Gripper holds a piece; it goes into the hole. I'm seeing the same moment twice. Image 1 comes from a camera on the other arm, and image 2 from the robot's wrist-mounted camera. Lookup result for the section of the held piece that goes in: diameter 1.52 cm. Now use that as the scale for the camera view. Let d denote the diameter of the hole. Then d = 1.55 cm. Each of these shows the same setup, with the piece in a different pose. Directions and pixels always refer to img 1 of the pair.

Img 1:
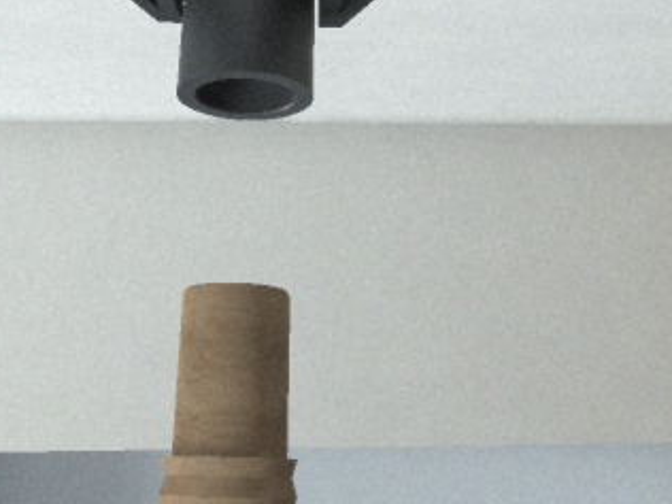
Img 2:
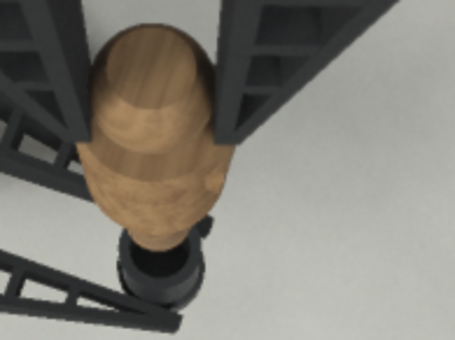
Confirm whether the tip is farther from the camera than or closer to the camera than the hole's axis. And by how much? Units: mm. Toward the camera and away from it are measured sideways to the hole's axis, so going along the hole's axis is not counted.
0.0 mm
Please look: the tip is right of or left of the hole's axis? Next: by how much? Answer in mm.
0.0 mm
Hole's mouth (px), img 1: [245, 97]
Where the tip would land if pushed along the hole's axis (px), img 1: [245, 97]

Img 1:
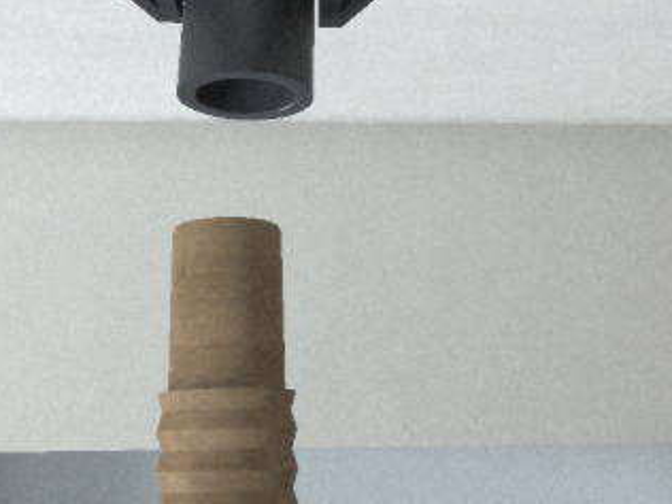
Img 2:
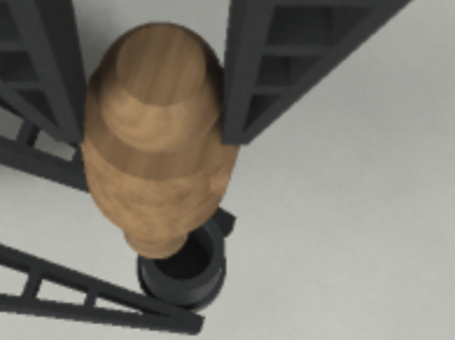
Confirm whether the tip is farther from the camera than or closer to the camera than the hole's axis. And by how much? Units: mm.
6.0 mm closer
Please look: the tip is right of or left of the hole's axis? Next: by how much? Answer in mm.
1.8 mm left
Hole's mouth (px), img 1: [245, 97]
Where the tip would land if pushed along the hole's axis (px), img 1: [234, 82]

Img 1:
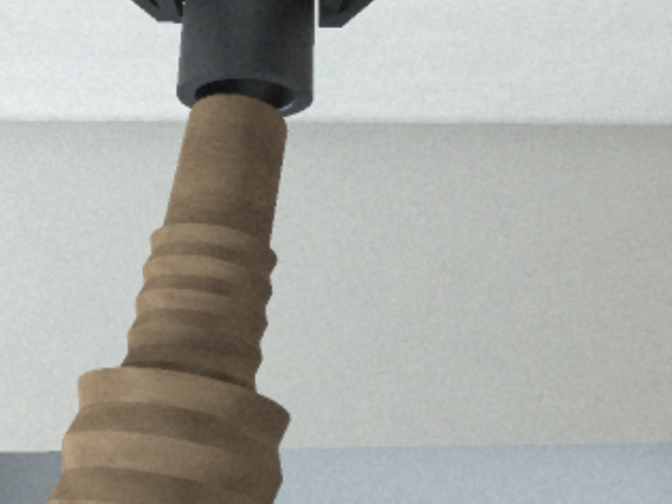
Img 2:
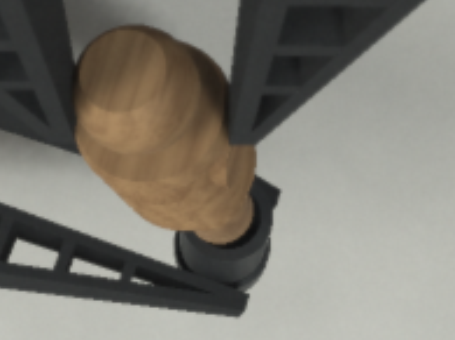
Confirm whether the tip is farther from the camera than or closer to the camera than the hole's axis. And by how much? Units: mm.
1.5 mm closer
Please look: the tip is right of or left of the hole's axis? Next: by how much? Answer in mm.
0.8 mm left
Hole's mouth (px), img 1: [245, 97]
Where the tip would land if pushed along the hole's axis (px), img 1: [240, 93]

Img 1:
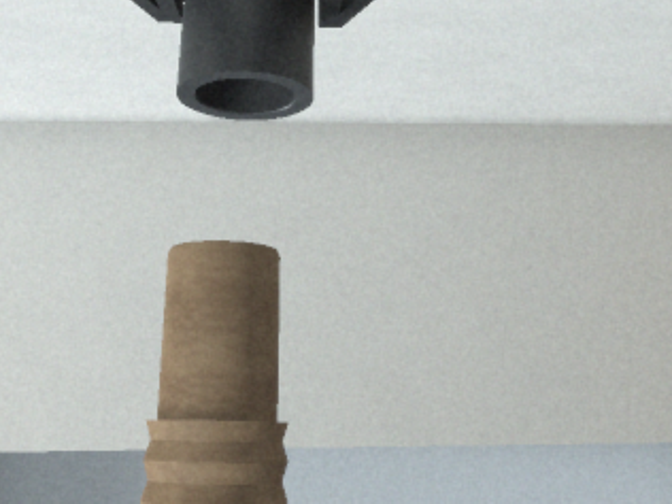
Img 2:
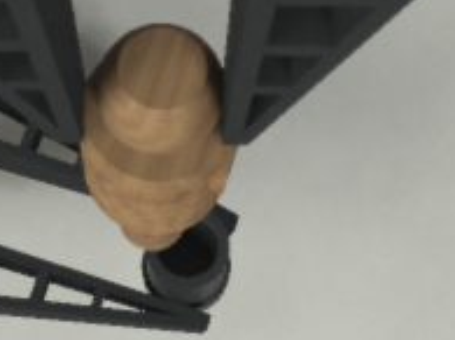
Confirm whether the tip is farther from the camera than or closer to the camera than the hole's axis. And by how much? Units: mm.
8.2 mm closer
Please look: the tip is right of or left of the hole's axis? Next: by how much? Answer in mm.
2.0 mm left
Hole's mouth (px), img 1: [245, 97]
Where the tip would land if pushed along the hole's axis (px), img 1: [232, 77]
